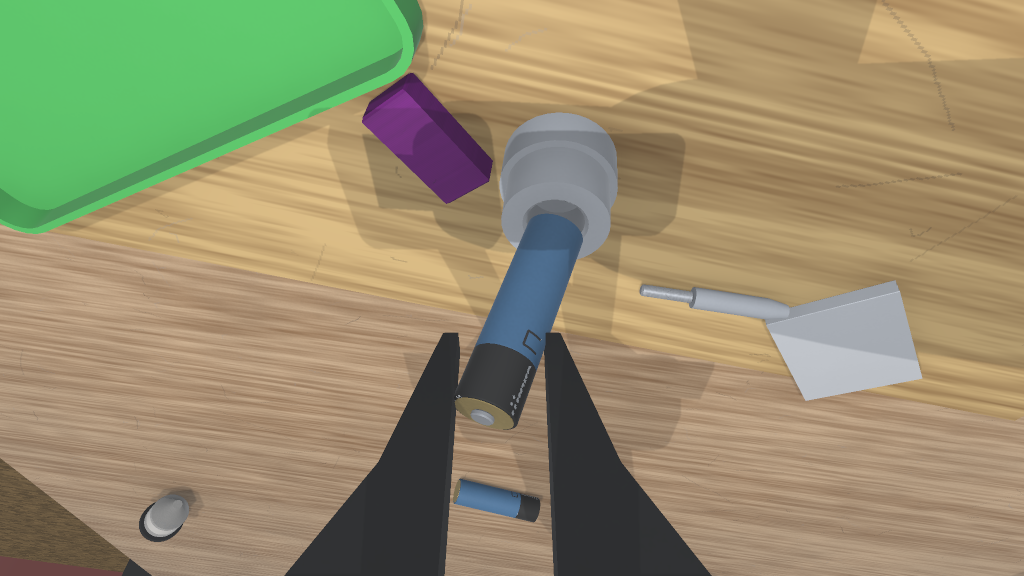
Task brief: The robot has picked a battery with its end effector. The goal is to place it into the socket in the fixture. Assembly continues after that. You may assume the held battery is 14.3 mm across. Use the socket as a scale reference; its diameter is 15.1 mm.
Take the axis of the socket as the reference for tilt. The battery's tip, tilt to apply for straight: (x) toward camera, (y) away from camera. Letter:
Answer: y

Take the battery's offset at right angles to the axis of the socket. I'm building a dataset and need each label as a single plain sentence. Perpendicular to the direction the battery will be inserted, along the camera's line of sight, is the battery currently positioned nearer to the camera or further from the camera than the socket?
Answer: It is positioned nearer to the camera.

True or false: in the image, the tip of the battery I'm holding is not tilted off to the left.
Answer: True

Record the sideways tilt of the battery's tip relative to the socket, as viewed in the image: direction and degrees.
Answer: Right, 14°

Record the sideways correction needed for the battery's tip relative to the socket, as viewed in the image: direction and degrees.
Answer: Left, 14°
